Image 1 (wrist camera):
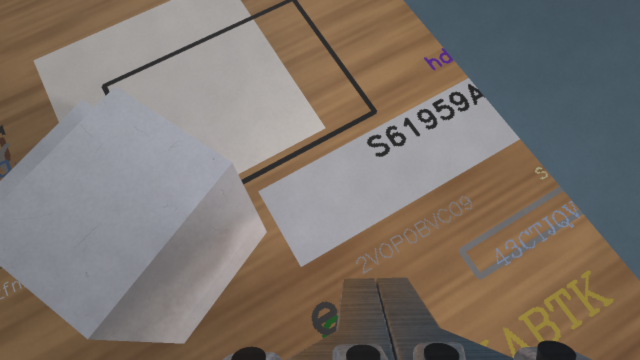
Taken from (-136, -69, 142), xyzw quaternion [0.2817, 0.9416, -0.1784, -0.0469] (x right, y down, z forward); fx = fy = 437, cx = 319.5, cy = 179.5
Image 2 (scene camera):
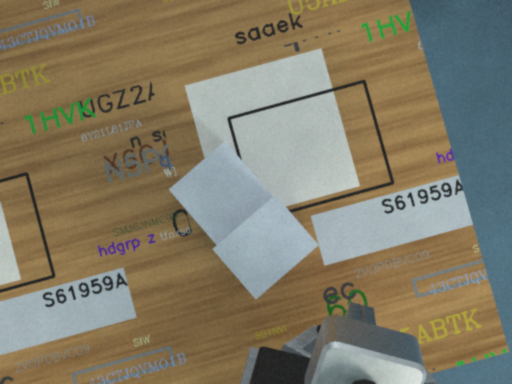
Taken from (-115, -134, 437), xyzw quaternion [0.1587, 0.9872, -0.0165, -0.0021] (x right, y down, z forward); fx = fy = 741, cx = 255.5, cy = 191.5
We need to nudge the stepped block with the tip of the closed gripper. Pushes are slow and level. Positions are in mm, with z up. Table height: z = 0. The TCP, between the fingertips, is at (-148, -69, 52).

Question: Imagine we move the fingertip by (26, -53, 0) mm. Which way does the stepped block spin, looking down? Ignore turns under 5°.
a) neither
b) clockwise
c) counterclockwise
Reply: c
